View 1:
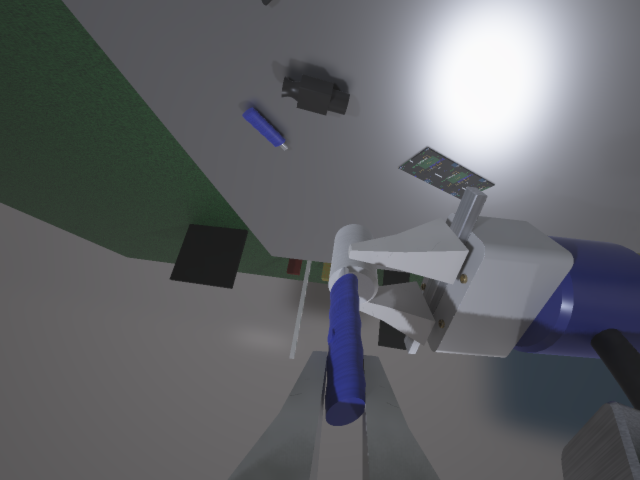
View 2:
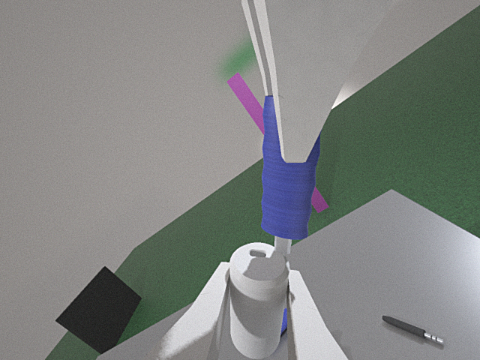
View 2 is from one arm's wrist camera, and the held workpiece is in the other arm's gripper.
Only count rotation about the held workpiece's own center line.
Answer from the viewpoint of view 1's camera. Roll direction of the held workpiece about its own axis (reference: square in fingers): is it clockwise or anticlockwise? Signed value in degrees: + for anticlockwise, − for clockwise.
-23
